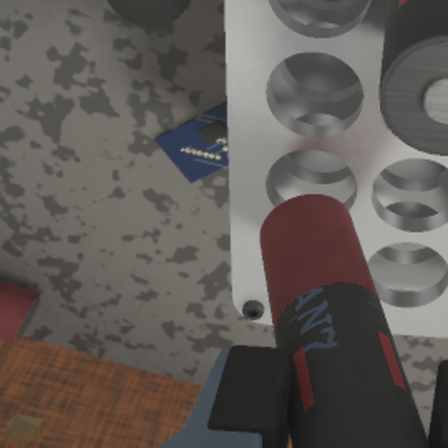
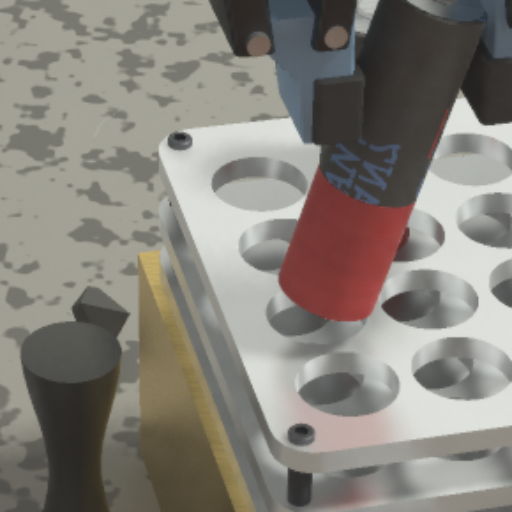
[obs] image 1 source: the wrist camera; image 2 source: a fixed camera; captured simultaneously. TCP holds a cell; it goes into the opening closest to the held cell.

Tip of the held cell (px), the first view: (306, 231)
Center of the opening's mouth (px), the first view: (311, 187)
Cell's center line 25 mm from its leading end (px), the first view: (326, 313)
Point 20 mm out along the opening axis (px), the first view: (298, 245)
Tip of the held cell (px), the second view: (325, 293)
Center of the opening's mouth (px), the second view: (316, 313)
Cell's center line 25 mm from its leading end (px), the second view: (364, 191)
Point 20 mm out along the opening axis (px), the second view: (319, 234)
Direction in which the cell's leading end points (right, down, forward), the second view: [-0.33, 0.76, 0.56]
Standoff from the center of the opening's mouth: 9.0 mm
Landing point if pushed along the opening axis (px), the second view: (324, 328)
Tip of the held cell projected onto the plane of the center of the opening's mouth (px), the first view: (311, 206)
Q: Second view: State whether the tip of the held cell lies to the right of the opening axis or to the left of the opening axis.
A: Right
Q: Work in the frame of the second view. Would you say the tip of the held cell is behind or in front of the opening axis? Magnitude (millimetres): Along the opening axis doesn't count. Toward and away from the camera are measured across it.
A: 5.0 mm in front
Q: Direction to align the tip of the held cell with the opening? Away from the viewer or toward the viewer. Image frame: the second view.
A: Away
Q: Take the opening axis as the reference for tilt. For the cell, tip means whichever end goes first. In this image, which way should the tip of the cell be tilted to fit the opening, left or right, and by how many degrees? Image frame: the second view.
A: Right, 16 degrees
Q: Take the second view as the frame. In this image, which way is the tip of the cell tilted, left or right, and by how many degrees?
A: Left, 16 degrees
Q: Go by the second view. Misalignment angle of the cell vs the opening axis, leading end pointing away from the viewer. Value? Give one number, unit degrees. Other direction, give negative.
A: -6
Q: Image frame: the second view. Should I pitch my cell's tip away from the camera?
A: Yes.
